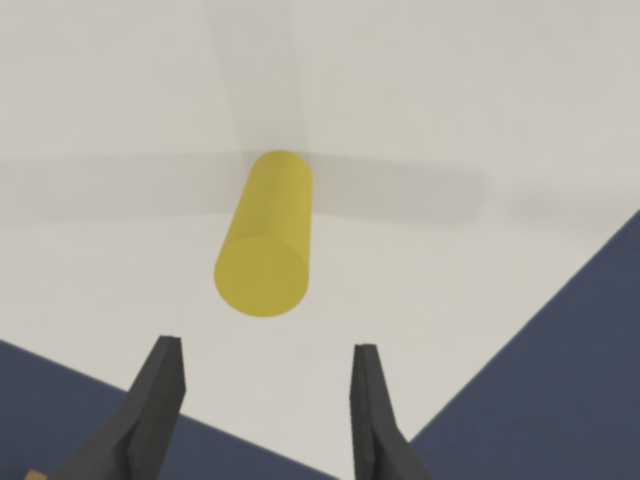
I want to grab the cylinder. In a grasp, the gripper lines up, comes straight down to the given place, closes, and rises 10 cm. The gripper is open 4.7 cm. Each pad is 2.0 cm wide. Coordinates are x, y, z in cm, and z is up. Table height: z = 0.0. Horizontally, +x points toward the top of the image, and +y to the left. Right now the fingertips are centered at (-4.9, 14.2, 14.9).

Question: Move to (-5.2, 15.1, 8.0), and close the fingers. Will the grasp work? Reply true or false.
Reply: true
